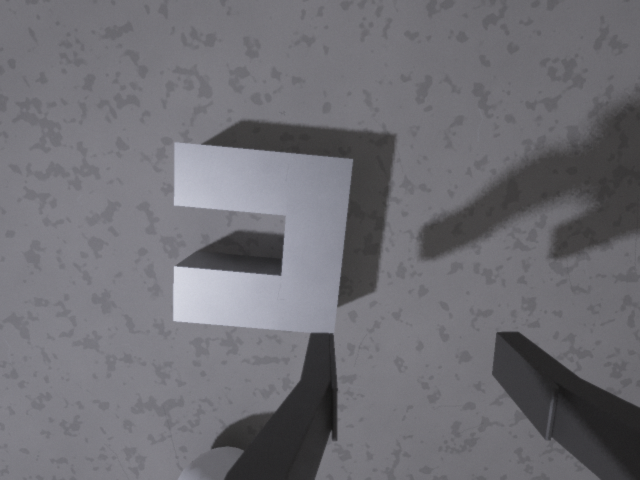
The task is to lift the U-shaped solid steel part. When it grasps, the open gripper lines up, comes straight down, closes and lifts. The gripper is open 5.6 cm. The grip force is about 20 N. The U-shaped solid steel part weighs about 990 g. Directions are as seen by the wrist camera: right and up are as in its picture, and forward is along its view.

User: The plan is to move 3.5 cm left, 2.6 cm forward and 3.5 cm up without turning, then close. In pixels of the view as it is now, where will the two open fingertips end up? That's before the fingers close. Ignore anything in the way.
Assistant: (249, 250) and (381, 250)

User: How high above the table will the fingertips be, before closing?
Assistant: 3.2 cm

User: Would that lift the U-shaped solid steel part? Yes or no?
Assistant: No
